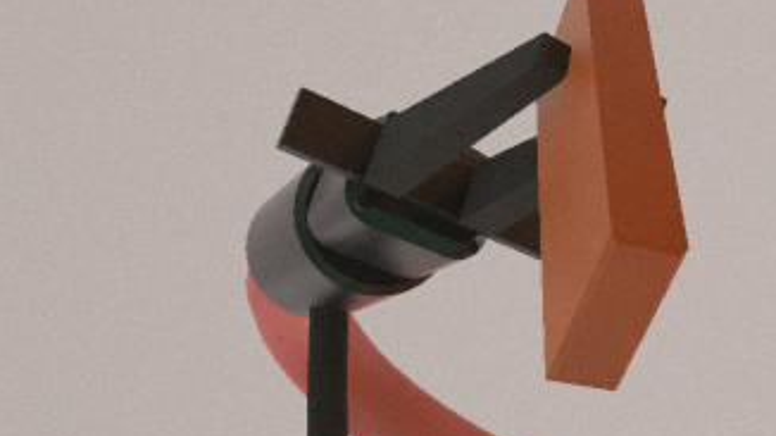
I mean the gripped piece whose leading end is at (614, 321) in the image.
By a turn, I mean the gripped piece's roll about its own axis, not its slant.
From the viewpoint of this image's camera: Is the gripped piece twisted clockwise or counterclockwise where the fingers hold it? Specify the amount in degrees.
Counterclockwise, 14 degrees
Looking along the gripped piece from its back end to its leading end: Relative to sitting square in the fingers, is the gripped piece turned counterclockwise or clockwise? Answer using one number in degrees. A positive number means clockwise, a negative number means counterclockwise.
14
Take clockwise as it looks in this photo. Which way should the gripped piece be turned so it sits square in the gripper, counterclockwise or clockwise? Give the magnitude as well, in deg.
Clockwise, 14 degrees
